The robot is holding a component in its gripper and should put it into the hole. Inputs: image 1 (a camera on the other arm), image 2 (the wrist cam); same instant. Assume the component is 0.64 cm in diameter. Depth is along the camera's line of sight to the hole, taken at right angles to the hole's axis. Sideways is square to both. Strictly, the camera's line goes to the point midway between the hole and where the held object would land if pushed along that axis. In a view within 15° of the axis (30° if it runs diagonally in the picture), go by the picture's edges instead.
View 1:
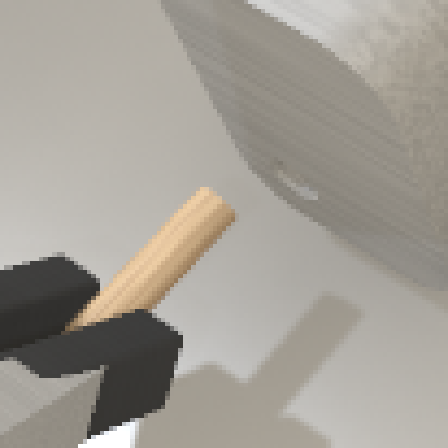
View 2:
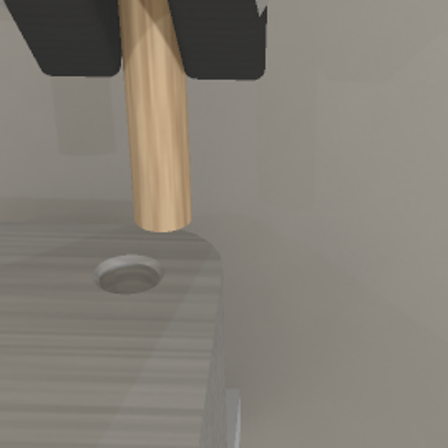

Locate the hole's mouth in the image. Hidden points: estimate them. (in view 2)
(128,274)
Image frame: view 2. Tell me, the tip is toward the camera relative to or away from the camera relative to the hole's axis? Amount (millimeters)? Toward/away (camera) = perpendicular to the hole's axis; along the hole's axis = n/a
toward, 3.0 mm
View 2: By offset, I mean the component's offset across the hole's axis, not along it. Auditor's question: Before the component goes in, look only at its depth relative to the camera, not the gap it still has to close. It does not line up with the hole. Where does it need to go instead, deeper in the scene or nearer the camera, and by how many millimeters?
Deeper in the scene, 3.0 mm
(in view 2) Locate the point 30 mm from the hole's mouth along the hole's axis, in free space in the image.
(108,30)
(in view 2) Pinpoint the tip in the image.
(163,217)
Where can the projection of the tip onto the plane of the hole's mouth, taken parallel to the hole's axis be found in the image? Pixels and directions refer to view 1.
(263,155)
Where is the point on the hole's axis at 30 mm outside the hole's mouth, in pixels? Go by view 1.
(141,345)
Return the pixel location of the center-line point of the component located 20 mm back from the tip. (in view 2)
(153,47)
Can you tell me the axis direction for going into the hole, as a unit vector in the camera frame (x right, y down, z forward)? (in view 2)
[-0.01, 0.83, 0.56]
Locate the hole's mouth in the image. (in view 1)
(293,179)
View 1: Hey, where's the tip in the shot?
(218,203)
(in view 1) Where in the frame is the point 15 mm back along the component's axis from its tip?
(140,285)
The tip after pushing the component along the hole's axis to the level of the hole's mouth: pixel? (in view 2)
(167,285)
